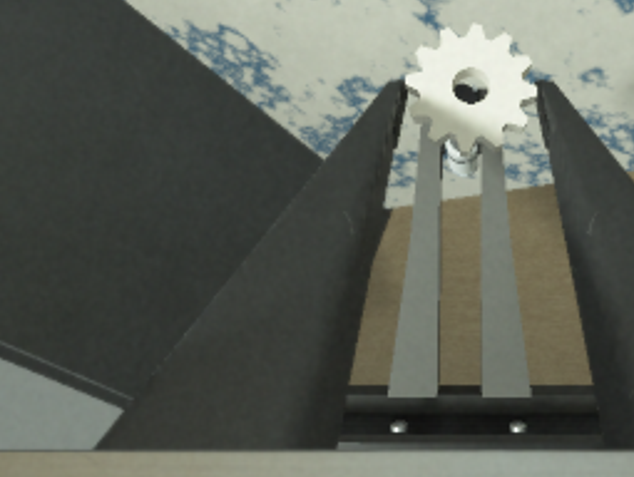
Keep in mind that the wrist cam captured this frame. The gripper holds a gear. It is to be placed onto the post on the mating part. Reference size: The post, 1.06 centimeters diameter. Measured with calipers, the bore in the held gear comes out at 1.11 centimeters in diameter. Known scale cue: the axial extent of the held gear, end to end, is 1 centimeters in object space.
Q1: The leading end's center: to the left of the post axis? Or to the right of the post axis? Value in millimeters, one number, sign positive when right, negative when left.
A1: +3.4
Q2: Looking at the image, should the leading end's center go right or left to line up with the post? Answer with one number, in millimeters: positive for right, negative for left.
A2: -3.4
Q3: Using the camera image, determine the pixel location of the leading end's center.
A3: (471,94)
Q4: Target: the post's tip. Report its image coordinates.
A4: (460,99)
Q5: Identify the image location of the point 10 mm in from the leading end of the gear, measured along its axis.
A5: (471,85)
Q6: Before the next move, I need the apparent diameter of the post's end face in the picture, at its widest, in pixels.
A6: 34 px
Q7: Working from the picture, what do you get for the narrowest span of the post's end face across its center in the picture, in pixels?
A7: 33 px
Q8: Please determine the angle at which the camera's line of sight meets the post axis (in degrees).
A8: 15°
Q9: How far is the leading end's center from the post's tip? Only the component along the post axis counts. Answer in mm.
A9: Hard to tell from nearly end-on: about 0 to 18 mm. A look from the side would settle it.
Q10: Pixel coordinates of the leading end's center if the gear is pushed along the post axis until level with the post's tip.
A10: (471,96)
